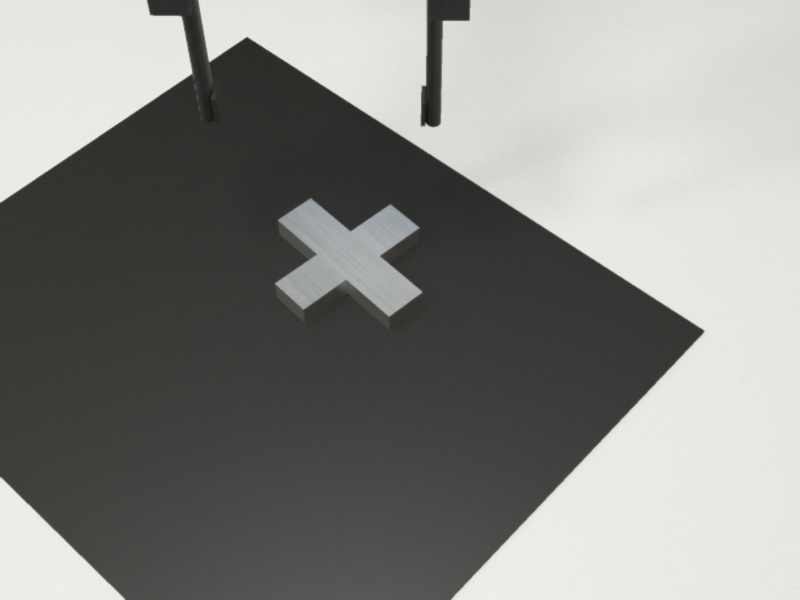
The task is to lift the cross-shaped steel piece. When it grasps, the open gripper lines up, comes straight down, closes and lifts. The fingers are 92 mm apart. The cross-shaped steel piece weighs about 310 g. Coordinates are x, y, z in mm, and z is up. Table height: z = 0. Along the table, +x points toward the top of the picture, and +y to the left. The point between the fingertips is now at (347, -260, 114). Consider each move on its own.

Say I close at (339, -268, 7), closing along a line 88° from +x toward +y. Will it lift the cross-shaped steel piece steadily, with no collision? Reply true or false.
true

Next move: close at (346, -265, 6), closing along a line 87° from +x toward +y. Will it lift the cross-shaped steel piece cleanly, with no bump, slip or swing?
Yes

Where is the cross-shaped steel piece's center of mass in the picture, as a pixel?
(348, 262)

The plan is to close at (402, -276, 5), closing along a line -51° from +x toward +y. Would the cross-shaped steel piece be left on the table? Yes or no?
Yes

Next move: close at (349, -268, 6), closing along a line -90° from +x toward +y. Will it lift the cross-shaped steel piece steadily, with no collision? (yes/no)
yes

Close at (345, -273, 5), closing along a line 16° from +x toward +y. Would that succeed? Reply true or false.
true
